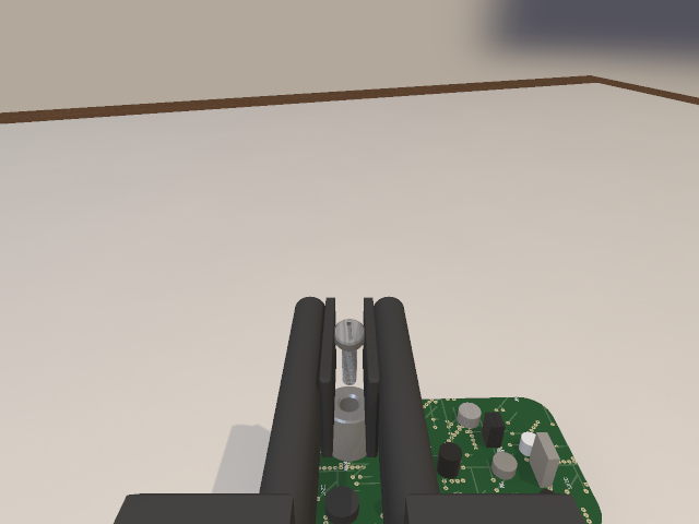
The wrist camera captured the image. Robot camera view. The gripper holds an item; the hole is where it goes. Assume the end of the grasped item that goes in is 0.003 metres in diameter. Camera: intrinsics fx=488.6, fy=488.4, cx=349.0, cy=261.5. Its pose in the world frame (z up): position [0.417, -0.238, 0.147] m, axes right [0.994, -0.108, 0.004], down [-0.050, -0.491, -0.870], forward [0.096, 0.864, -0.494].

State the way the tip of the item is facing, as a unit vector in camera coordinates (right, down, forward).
[0.00, 0.67, 0.74]
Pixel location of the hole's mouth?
(349, 402)
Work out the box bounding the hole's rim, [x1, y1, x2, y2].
[339, 395, 358, 410]
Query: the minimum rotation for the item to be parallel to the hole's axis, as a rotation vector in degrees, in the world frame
[-18, 2, 0]
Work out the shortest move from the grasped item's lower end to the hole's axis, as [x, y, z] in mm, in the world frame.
[0.0, 0.0, 0.0]
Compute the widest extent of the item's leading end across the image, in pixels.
15 px
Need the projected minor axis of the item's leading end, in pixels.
13 px
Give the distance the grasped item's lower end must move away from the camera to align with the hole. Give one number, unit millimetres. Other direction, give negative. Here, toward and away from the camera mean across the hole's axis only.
0.0
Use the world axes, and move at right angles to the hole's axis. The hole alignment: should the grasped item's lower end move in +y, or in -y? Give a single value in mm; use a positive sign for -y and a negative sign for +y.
0.0
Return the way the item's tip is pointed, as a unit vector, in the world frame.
[0.04, 0.31, -0.95]
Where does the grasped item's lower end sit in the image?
(349, 379)
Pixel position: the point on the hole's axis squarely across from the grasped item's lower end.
(349, 379)
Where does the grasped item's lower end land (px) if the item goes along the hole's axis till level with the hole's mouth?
(349, 402)
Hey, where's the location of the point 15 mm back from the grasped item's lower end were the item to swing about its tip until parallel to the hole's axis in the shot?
(349, 320)
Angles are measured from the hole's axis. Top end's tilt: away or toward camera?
toward
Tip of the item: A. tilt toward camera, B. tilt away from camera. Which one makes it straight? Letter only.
A
